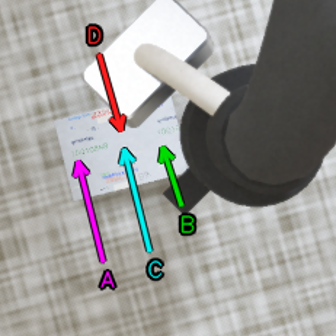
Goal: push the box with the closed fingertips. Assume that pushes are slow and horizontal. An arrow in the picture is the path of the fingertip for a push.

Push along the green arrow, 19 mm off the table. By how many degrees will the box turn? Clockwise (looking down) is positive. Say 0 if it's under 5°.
-28
